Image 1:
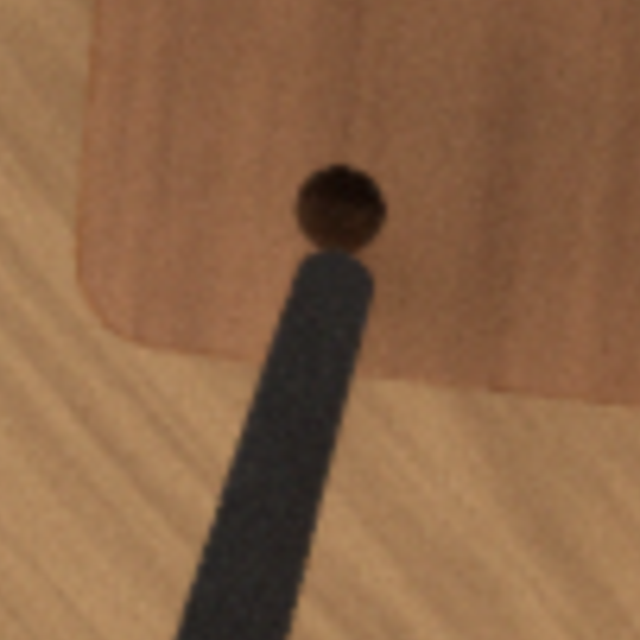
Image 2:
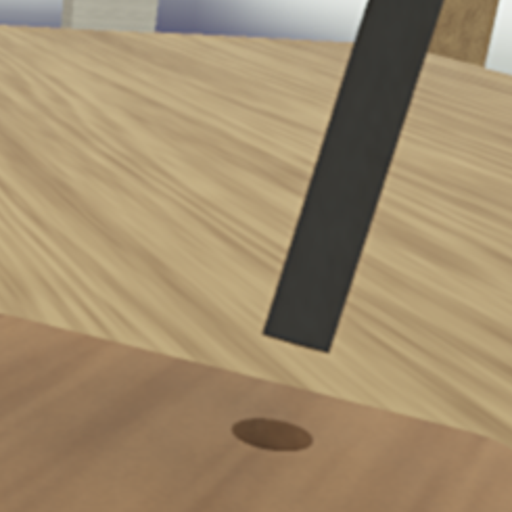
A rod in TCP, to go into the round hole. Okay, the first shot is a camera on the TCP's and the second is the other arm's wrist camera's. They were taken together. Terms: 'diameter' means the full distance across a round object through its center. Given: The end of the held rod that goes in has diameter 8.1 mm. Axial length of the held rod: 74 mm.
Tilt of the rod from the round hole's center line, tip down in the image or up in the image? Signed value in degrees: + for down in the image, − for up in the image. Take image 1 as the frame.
-21
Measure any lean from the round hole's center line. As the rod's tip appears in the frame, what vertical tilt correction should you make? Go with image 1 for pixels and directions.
Tip tilted down
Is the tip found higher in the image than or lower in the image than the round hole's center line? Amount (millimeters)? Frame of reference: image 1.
Lower, 6 mm
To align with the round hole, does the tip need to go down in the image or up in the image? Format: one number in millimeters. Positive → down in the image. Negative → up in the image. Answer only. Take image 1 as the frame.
-6
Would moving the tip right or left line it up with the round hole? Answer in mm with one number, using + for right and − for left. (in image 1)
0
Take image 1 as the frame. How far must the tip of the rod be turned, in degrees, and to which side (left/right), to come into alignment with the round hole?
4 degrees, left
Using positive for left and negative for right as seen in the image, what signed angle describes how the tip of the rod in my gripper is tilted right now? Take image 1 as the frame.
-4°
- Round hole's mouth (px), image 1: (340, 210)
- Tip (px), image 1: (334, 284)
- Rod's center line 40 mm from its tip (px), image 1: (252, 567)
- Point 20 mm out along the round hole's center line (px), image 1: (319, 245)
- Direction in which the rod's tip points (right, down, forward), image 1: [0.08, -0.52, 0.85]
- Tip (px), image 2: (295, 344)
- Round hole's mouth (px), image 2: (272, 434)
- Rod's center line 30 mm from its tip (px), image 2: (378, 82)
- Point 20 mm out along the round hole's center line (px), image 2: (302, 263)
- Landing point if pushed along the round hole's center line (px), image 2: (281, 417)
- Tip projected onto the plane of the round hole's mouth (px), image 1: (342, 266)
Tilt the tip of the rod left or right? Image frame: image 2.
Right
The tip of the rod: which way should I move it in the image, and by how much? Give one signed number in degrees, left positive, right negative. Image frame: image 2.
-8°
